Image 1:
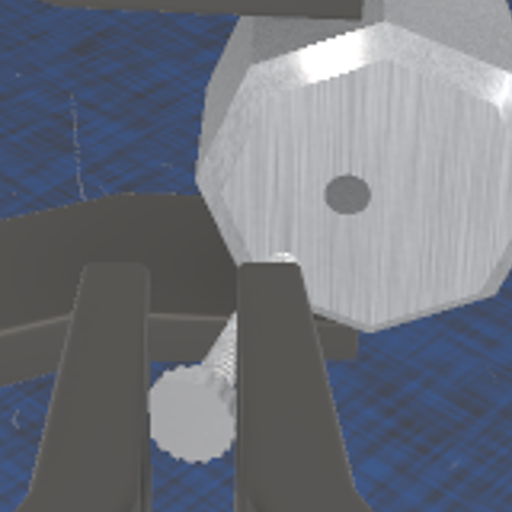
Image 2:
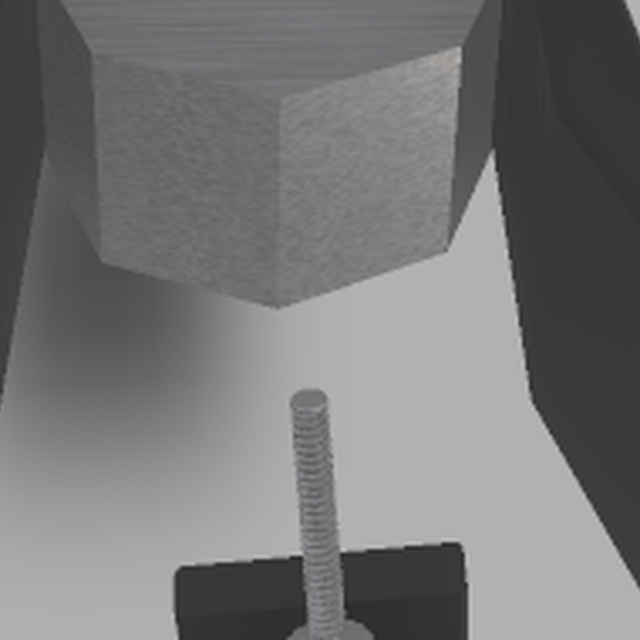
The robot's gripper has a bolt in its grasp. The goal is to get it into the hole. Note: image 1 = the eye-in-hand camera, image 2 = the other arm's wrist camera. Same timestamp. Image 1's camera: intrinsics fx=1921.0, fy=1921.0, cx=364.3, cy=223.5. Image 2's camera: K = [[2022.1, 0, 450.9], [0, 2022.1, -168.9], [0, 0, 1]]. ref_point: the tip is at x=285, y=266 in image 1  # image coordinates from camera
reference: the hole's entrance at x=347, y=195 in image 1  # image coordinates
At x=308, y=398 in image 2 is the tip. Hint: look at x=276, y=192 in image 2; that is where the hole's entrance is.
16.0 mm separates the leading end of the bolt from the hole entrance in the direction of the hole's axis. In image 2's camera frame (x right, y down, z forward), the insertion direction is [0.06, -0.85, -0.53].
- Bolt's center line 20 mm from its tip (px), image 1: x=209, y=387
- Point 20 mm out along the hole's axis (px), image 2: x=273, y=382
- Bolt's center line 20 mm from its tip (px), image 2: x=326, y=617
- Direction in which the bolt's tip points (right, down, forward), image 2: [-0.05, -0.95, -0.30]
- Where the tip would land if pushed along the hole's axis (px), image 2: x=312, y=242
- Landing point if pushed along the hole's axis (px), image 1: x=289, y=169
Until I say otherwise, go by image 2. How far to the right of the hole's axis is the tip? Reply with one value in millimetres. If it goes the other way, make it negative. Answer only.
2.7
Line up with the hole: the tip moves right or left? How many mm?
Left, 2.7 mm
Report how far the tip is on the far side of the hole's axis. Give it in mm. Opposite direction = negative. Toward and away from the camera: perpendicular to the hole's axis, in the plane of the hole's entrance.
-5.3
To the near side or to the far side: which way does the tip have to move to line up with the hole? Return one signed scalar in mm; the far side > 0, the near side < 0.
5.3
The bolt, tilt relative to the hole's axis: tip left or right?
Left
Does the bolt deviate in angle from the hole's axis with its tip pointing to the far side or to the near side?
Far side
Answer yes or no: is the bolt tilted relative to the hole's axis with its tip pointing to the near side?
No
